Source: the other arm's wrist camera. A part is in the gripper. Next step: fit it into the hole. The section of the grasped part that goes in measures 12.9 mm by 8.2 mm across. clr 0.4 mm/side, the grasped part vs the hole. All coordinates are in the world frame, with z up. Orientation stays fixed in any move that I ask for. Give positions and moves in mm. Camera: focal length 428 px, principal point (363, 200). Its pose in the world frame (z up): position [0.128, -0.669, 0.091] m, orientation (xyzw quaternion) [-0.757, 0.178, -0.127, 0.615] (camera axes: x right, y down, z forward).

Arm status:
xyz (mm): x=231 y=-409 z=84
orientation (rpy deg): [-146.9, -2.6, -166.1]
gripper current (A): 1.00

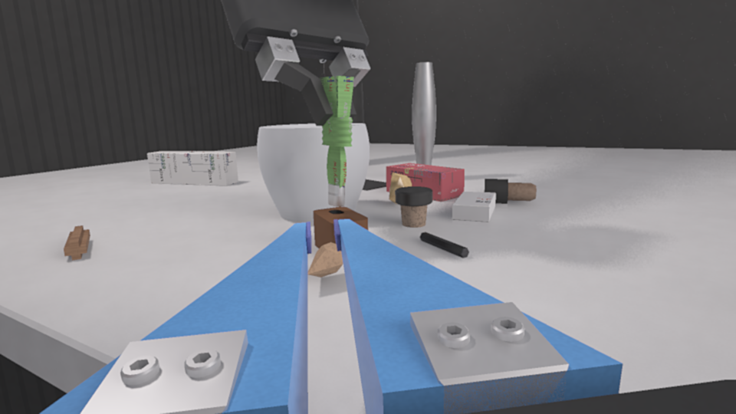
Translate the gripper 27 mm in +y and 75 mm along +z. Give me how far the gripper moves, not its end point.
x=0 y=27 z=75
